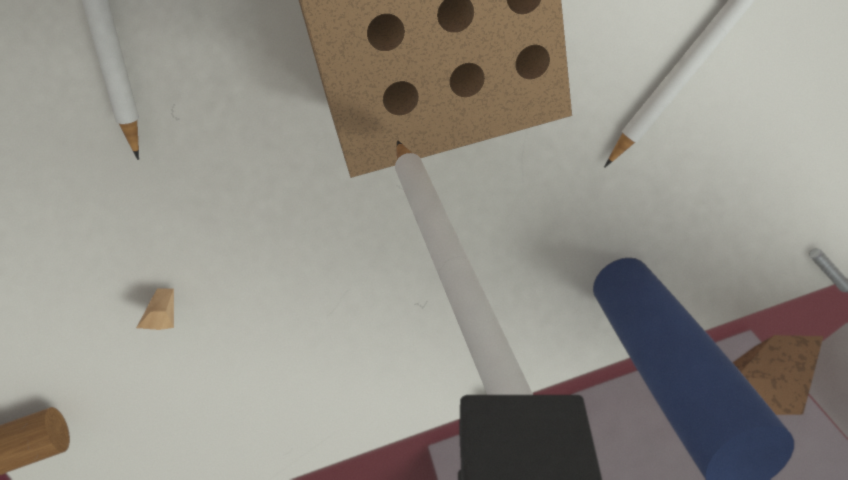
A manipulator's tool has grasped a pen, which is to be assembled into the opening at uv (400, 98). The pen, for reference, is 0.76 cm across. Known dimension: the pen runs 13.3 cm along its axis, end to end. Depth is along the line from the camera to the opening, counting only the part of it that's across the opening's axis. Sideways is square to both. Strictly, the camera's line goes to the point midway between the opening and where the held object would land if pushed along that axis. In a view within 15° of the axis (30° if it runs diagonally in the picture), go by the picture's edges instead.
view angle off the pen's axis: 28 deg
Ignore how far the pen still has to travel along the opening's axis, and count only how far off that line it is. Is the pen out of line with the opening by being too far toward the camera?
No
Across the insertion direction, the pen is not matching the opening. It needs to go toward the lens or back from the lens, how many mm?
Toward the lens, 9 mm.
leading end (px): [398, 141]
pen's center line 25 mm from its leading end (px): [416, 182]
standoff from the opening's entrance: 6 mm
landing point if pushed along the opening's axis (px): [393, 132]
